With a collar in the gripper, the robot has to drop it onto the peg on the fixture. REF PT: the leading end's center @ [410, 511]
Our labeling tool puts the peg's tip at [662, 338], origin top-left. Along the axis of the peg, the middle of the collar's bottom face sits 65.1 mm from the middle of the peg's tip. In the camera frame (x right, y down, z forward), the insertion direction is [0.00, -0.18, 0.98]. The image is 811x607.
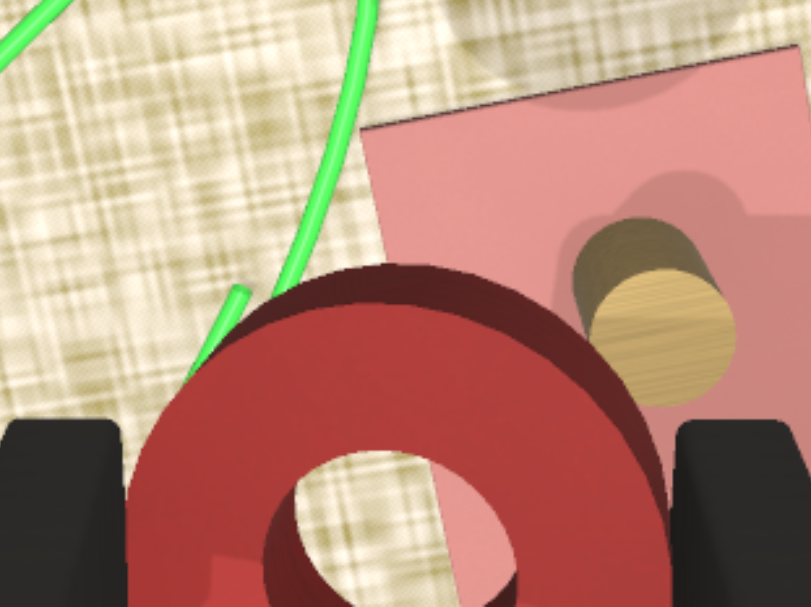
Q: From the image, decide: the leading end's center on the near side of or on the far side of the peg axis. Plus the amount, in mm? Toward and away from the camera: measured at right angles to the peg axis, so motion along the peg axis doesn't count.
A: near side, 21.1 mm
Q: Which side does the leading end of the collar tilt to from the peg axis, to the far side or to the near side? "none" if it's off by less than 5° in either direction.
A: far side
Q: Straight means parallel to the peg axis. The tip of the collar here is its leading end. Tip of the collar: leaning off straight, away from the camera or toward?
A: Away
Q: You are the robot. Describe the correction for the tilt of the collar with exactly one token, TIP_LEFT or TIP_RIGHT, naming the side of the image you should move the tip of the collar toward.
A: TIP_LEFT
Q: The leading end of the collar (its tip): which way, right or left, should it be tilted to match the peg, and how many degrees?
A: Left, 8°
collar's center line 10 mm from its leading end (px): [389, 571]
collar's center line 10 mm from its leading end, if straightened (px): [411, 583]
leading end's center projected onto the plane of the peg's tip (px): [406, 231]
